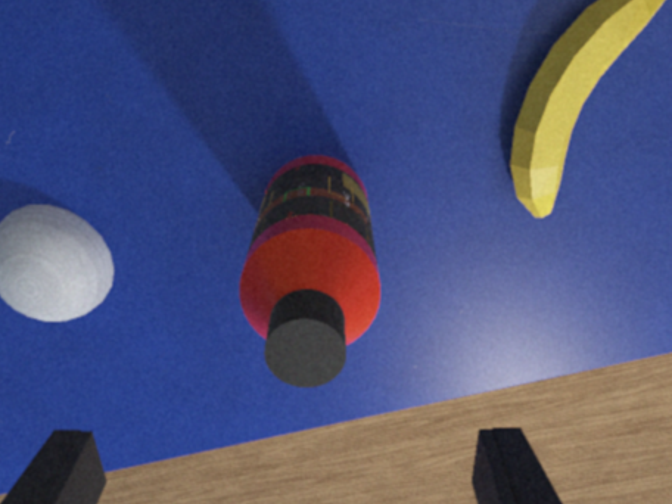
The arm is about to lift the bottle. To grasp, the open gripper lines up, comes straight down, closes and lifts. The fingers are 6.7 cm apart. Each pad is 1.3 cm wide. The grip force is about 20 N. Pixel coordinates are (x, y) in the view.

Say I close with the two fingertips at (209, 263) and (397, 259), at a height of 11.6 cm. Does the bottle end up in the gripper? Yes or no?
No
